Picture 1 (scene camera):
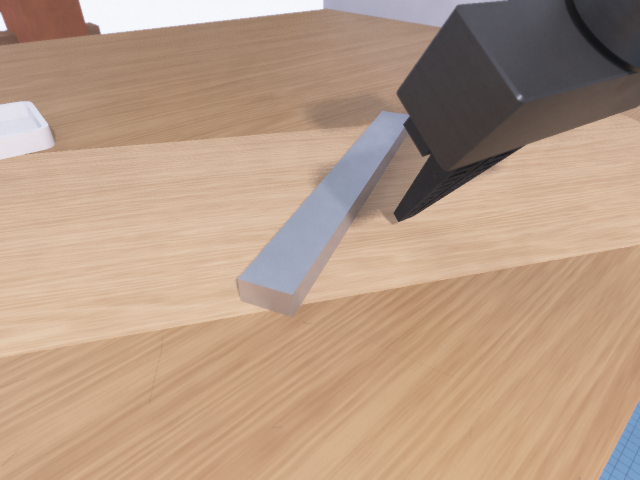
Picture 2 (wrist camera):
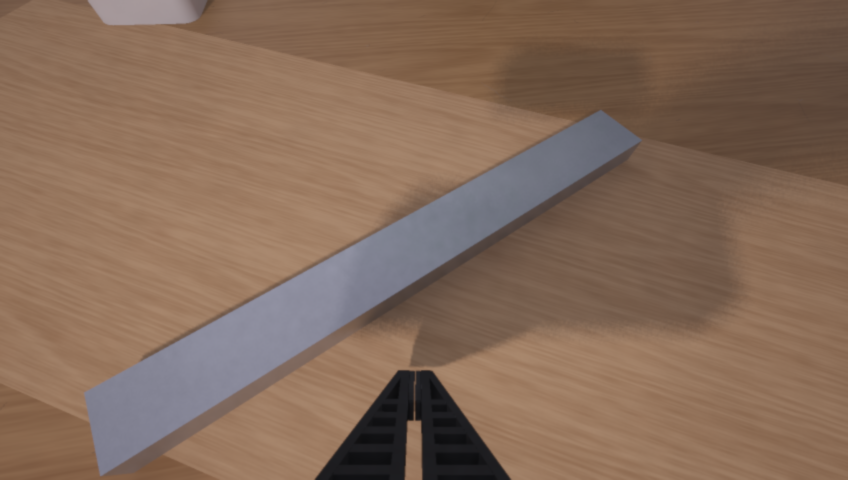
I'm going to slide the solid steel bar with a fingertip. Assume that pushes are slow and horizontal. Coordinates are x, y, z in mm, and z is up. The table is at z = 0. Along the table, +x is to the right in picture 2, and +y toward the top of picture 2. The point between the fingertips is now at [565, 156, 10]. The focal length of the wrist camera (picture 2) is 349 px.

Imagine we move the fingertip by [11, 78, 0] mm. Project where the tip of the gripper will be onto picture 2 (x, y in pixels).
[440, 206]

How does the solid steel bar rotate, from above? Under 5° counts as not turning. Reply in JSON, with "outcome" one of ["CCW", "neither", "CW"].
{"outcome": "neither"}
